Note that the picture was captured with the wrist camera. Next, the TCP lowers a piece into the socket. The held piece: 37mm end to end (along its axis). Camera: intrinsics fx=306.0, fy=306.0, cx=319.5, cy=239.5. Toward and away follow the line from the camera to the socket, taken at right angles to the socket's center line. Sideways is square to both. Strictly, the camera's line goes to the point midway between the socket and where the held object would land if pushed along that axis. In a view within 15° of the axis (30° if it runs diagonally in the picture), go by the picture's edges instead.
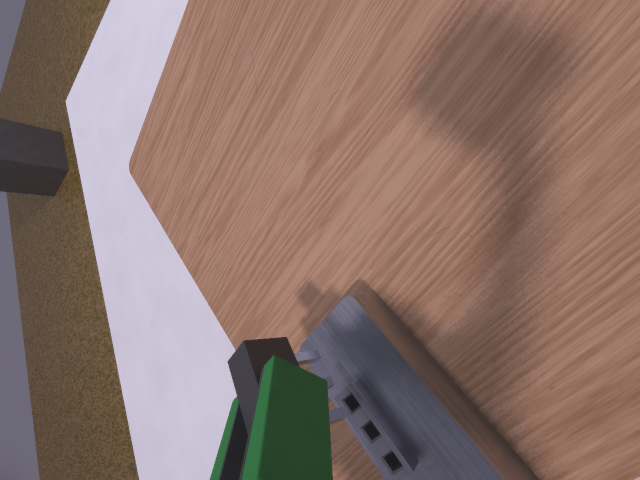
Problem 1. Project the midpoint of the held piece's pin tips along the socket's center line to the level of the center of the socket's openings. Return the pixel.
(335, 378)
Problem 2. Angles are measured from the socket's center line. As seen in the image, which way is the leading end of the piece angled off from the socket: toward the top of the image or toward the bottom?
bottom
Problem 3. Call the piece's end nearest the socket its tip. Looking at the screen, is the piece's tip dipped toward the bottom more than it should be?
Yes
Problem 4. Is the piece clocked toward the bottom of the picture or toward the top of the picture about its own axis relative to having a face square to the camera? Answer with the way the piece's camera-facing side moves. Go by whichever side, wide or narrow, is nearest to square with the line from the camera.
up
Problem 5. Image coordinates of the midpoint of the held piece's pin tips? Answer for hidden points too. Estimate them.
(329, 382)
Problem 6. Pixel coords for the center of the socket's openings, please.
(370, 432)
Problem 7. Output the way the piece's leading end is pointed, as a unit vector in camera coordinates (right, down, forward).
[0.71, 0.15, 0.69]
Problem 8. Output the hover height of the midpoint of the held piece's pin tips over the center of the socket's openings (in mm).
4.5
